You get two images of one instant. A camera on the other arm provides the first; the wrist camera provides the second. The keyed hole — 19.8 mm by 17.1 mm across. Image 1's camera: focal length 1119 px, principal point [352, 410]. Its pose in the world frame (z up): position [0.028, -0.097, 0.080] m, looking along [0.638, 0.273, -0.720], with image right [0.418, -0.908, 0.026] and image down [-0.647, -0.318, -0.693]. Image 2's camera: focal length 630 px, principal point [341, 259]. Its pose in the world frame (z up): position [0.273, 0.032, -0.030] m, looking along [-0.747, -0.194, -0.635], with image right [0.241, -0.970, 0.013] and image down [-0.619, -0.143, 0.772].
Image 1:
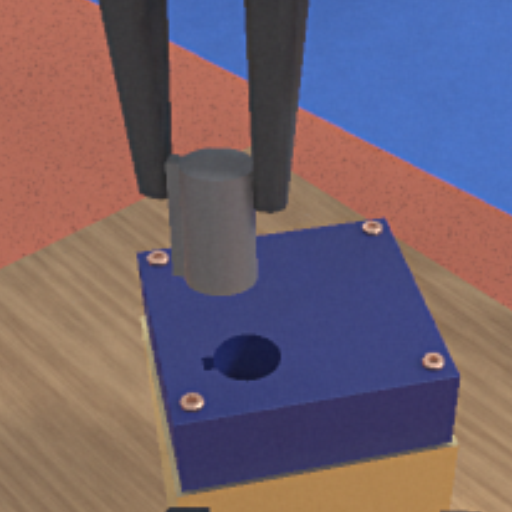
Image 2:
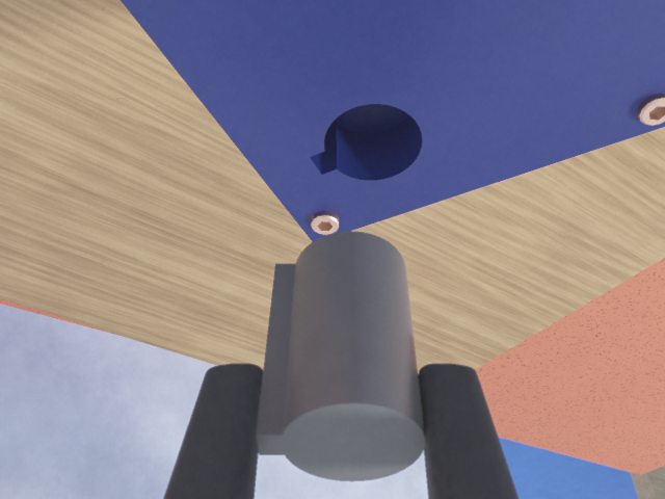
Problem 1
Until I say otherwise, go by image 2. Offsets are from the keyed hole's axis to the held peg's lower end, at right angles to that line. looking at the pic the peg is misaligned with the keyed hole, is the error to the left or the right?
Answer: to the left

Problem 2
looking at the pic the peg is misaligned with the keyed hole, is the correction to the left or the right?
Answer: to the right

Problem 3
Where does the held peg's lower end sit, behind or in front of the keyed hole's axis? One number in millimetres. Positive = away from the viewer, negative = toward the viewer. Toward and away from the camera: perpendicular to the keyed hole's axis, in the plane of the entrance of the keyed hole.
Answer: +1.9

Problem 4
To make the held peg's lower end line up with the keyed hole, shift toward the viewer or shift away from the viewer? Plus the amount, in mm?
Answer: 1.9 mm toward

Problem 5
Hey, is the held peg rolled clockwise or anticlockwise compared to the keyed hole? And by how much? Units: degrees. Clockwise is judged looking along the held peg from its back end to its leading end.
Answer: 26° clockwise

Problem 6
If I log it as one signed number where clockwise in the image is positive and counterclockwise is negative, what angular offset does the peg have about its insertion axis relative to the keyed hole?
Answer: 26°

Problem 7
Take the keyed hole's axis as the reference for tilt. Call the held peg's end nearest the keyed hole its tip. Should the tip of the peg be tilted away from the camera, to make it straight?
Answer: No

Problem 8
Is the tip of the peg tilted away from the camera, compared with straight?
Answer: Yes
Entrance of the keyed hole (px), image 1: [247, 357]
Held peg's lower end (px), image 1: [221, 276]
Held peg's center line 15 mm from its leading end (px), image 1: [219, 219]
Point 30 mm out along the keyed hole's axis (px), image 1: [241, 263]
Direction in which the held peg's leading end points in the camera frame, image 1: [-0.04, 0.79, 0.61]
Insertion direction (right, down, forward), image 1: [-0.03, 0.69, 0.72]
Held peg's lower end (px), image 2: [350, 274]
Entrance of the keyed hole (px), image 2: [373, 144]
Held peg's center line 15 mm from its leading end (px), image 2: [351, 352]
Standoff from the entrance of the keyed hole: 26.8 mm
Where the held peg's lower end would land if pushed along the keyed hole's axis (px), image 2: [346, 154]
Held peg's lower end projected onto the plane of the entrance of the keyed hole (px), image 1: [227, 360]

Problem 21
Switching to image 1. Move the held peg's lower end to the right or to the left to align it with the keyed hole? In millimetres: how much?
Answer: 5.0 mm right

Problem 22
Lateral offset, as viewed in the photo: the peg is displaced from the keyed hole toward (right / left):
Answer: Left
